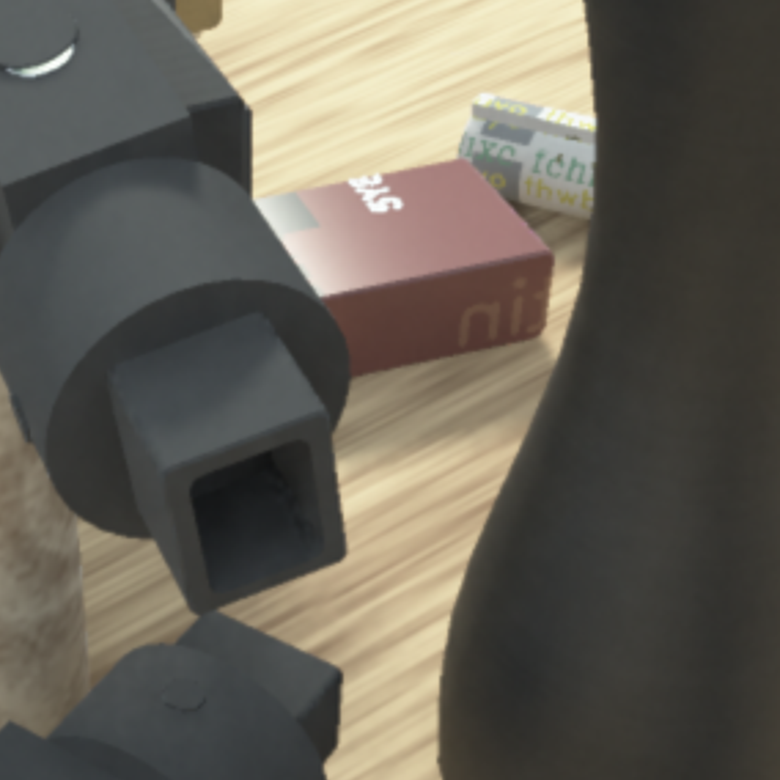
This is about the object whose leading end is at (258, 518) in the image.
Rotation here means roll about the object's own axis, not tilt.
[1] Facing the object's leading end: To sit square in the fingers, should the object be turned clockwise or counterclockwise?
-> Clockwise
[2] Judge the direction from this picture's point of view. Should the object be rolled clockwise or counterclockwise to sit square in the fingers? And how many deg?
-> 11° clockwise
